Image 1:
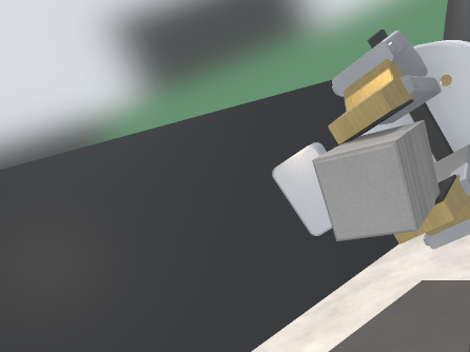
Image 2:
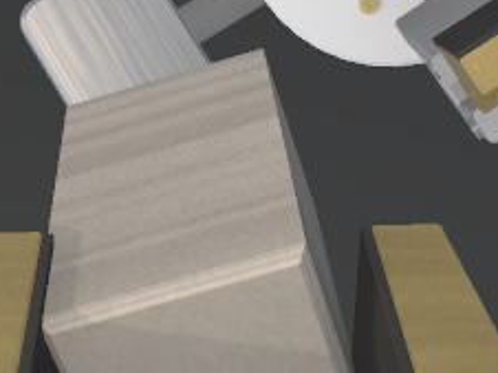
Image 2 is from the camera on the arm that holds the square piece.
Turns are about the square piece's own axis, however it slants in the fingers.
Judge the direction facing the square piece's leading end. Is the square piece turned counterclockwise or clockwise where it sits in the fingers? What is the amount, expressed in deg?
Clockwise, 17 degrees

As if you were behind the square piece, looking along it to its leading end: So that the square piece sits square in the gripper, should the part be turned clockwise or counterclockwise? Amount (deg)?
Clockwise, 17 degrees

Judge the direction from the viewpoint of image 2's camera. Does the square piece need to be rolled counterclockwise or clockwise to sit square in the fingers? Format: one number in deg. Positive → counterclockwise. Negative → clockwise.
-17
